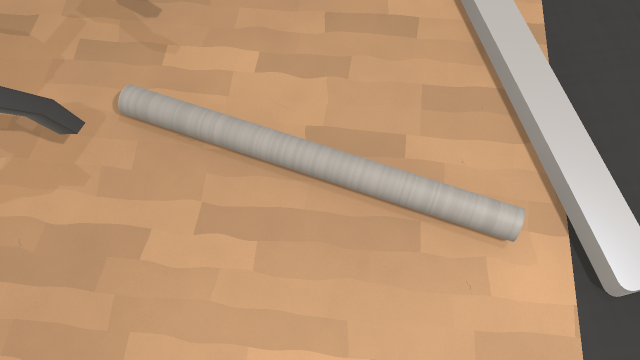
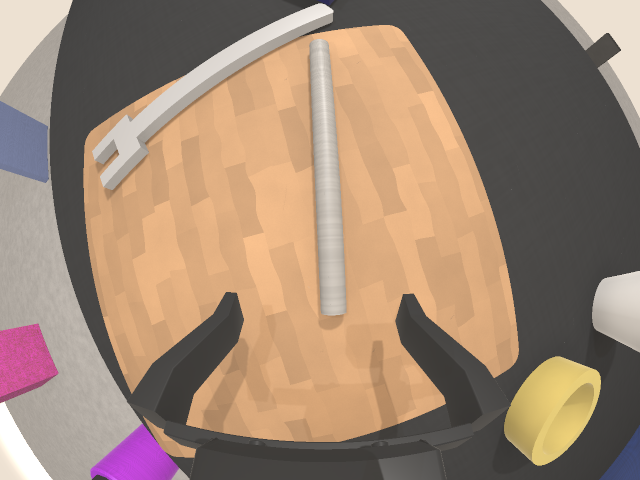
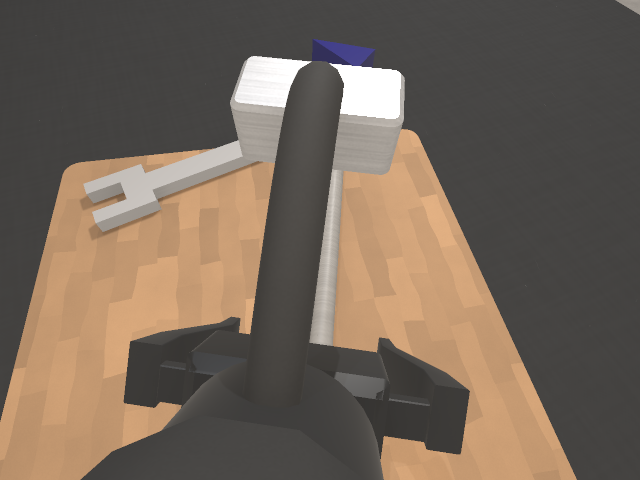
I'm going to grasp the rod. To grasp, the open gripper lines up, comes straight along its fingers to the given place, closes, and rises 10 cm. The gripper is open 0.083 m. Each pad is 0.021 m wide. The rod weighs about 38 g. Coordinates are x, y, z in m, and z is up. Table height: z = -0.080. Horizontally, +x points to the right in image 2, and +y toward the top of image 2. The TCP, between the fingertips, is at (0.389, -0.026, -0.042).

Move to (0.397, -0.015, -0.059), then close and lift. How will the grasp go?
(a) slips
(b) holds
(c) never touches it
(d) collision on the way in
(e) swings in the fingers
a

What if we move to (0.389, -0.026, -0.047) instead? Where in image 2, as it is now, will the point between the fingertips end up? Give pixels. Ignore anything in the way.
(319, 307)

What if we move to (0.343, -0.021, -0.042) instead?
(233, 297)

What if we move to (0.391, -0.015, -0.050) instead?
(323, 287)

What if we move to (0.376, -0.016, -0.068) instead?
(299, 285)
